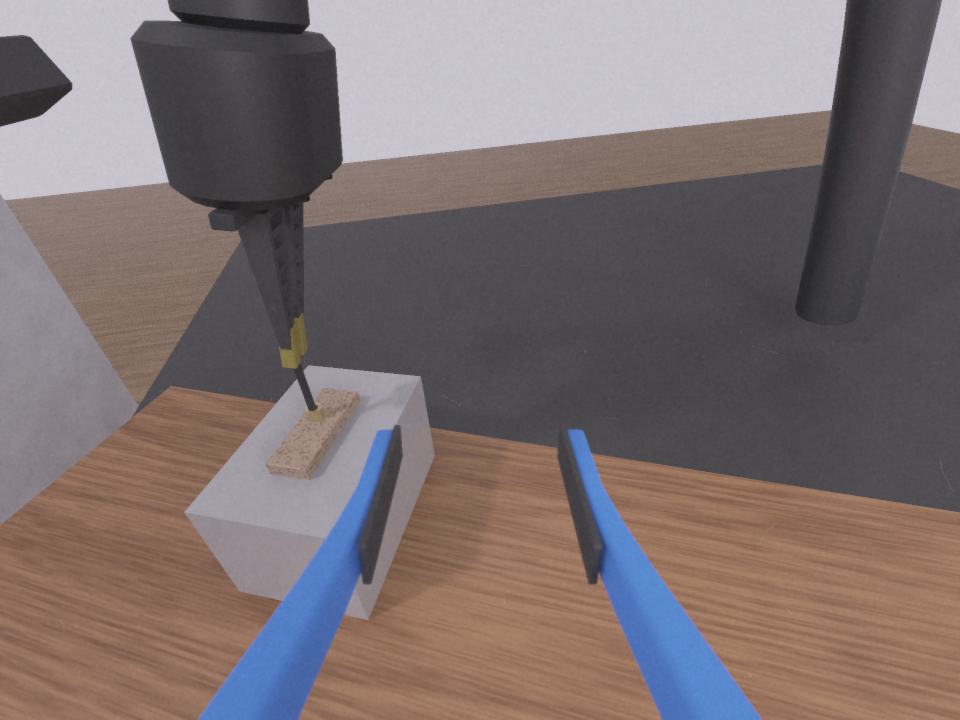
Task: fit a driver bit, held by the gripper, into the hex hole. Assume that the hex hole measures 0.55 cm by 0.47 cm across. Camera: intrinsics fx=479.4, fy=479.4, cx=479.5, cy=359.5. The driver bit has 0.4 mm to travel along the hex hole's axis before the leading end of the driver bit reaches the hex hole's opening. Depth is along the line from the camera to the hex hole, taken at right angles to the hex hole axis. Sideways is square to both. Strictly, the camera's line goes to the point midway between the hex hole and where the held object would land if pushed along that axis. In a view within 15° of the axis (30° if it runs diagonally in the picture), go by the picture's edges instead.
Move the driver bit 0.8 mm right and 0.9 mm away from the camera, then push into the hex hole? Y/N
No. Twist the driver bit 11° clockwise, as seen from its top. Then make that move, and push it straight in.
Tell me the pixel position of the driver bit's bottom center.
(312, 408)
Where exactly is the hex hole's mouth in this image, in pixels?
(313, 407)
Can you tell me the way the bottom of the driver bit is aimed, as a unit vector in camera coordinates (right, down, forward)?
[0.06, 0.80, 0.59]
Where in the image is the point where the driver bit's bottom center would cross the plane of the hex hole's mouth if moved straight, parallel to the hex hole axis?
(312, 409)
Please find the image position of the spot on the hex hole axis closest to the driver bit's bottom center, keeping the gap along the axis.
(313, 407)
